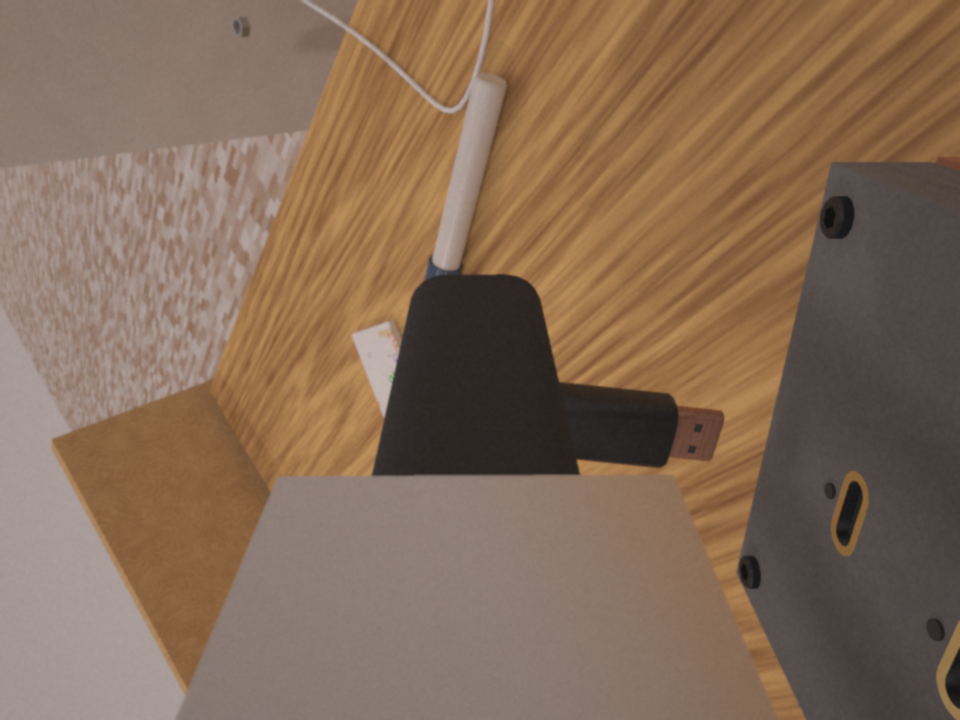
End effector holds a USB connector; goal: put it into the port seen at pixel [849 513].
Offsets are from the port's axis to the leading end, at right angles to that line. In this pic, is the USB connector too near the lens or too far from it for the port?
Too far
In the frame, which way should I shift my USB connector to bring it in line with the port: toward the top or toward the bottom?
bottom
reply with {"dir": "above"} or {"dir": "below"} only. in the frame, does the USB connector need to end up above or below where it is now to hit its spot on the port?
{"dir": "below"}
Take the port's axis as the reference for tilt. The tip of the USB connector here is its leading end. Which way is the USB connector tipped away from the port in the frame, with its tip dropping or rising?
dropping
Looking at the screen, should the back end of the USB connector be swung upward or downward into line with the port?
downward
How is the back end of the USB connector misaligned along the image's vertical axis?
Tilted up
